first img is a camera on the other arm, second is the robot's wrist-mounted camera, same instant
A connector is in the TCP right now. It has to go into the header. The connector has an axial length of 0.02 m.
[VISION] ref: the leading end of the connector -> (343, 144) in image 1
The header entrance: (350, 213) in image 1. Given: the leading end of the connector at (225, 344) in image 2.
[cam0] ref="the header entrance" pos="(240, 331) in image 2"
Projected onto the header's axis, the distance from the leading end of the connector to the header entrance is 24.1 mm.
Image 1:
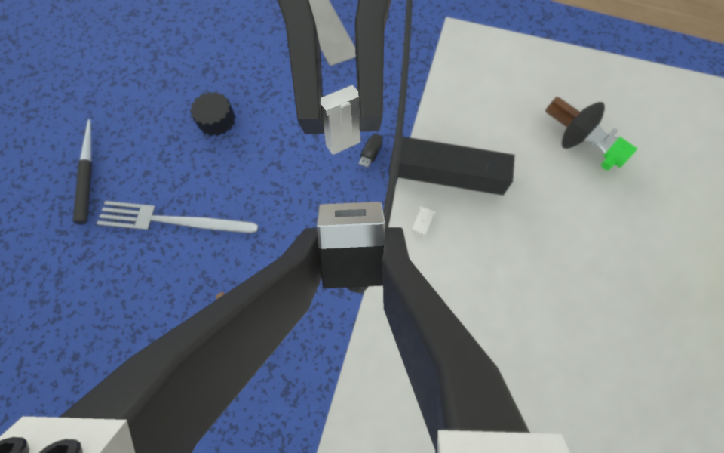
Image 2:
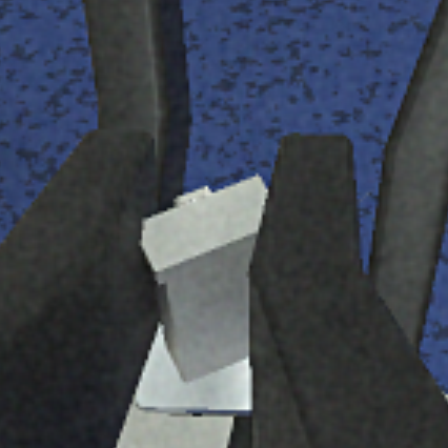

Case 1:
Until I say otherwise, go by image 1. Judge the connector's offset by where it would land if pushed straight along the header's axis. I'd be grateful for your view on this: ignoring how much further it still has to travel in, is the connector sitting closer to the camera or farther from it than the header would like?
farther

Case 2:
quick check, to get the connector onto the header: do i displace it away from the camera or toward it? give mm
toward the camera, 3 mm

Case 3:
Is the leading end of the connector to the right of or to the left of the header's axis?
left

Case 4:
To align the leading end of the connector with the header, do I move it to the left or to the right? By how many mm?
right, 1 mm

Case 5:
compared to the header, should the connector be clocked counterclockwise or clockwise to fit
clockwise

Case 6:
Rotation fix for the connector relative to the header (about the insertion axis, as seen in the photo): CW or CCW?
CW

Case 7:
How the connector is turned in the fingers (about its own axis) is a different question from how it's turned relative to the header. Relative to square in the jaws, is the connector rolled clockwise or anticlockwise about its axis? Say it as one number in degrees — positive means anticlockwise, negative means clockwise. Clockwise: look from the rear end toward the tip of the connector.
28

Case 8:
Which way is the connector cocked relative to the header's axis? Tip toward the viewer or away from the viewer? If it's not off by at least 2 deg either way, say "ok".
away

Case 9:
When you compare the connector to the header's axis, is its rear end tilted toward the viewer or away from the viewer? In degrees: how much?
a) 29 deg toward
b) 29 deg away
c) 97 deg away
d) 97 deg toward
a

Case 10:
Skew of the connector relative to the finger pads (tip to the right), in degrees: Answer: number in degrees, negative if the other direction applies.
0

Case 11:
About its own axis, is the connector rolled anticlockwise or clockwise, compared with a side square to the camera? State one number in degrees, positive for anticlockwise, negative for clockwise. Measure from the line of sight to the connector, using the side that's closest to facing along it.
26

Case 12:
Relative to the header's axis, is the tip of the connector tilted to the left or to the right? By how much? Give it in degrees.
right, 1 deg

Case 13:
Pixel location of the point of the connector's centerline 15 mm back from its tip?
(340, 109)

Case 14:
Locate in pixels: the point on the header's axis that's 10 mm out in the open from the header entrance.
(349, 186)

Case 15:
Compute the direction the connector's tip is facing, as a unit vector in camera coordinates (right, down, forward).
[0.01, 0.55, 0.84]

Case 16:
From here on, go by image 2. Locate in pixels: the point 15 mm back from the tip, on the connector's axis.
(212, 252)

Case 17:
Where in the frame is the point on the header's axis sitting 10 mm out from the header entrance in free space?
(230, 325)

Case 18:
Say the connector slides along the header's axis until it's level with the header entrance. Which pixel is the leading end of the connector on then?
(252, 356)

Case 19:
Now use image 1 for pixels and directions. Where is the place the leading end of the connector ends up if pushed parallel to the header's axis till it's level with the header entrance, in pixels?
(346, 209)
